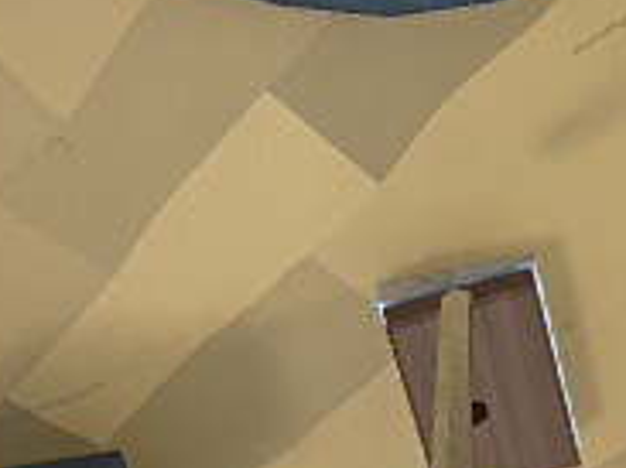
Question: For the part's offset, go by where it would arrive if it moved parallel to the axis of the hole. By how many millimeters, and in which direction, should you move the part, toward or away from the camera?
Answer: 29.4 mm away from the camera
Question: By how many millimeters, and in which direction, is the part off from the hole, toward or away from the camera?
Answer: 29.4 mm toward the camera
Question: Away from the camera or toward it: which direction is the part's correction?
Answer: Away from the camera.
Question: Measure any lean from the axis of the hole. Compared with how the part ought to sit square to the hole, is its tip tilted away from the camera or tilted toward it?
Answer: Toward it
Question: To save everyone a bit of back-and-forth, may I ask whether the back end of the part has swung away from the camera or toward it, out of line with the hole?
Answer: Away
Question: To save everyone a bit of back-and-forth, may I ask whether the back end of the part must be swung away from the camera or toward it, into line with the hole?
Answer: Toward
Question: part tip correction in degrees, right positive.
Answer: -6.8
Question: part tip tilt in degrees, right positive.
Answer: 6.8
